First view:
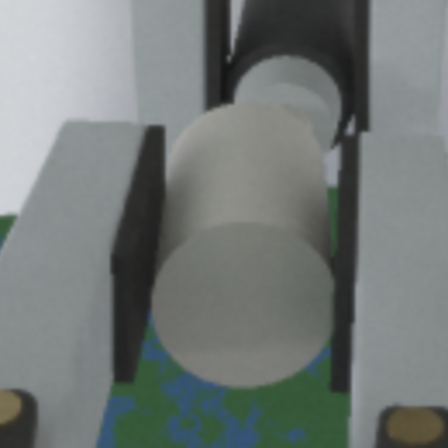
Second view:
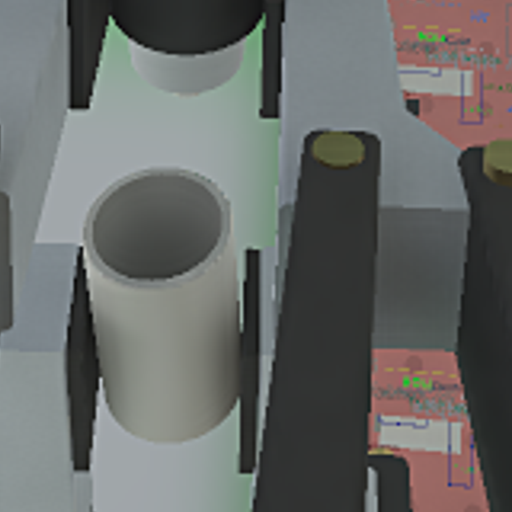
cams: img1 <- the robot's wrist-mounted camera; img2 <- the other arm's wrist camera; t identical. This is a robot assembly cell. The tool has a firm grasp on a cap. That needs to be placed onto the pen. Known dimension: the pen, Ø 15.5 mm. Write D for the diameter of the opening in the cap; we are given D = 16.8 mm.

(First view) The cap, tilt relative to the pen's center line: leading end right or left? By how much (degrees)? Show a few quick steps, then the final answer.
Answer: Leading end at [246, 174]
30 mm back along its center line: [244, 305]
If it were straight, that would be at [224, 305]
The difference has a component of 20.0 px right
At about 9.52 px/mm, that's 20.0 / 9.52 = 2.1 mm
Its back end leans asin(2.1 / 30) = 4° that way, so its leading end points left
=> left, 4°

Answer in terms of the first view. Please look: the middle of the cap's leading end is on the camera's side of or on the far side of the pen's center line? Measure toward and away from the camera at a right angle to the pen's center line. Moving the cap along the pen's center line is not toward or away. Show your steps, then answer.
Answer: The first view: leading end at [246, 174], pen at [282, 147]
The second view: leading end at [157, 225], pen at [187, 84]
Let g be the gap along the axis, d the offset away from the first view's camera, and s the offset to the right in the first view
s ≈ -4.0 mm
In the first view it looks 3.9 mm out along the axis: 0.43 g + 0.9 d + 0.02 s = 3.9
In the second view it looks 17.3 mm out along the axis: 0.71 g - 0.7 d - 0.05 s = 17.3
Solving: g = 19.3 mm, d = -4.8 mm
=> camera's side
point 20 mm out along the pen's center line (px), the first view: [273, 217]
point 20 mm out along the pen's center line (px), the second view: [186, 196]
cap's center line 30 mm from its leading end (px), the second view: [173, 376]
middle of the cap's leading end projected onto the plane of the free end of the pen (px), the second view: [156, 115]
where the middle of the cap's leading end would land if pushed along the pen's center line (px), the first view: [257, 109]

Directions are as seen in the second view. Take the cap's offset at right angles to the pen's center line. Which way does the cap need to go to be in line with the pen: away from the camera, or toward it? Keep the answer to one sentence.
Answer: It needs to go away from the camera.

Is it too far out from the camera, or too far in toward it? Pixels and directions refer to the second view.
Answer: Too far in toward the camera, 5.1 mm.
